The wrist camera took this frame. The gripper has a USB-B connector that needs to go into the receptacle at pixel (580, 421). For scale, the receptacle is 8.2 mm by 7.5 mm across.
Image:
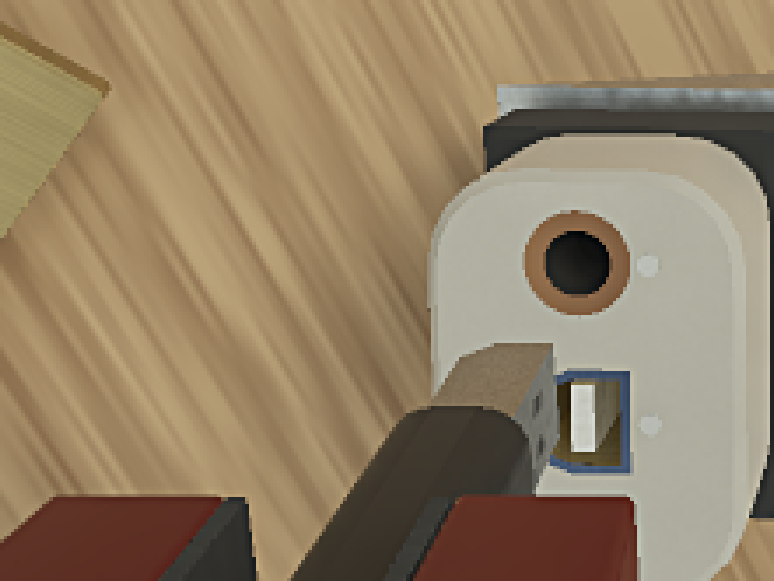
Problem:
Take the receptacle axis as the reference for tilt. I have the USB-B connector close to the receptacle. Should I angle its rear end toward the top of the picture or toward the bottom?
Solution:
Top

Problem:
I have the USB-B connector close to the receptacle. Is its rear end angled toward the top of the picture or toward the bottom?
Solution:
Bottom

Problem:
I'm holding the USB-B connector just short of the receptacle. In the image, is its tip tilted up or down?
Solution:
Up

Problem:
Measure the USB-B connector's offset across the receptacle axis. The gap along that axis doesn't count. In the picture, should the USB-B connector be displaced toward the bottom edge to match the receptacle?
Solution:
Yes
